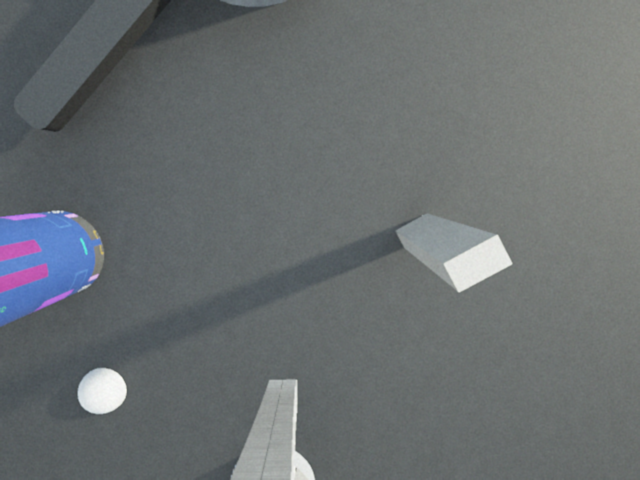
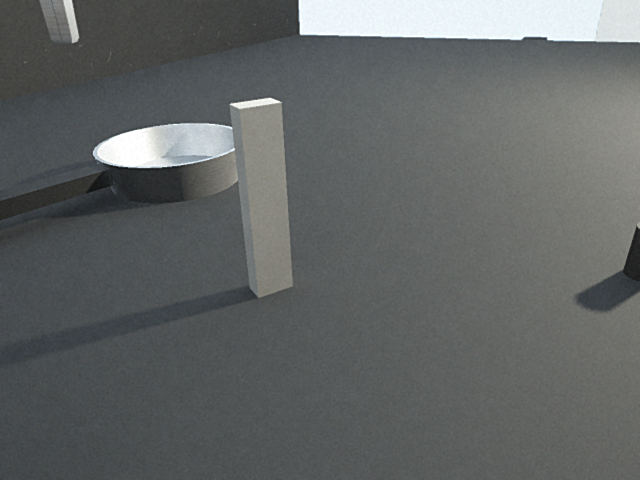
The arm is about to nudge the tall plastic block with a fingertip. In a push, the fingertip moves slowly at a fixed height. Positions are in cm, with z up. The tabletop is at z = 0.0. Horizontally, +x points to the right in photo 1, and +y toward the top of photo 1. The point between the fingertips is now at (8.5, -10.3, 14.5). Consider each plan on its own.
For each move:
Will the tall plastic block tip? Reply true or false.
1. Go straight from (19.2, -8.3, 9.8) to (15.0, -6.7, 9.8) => true
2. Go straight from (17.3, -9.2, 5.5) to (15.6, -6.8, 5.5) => true
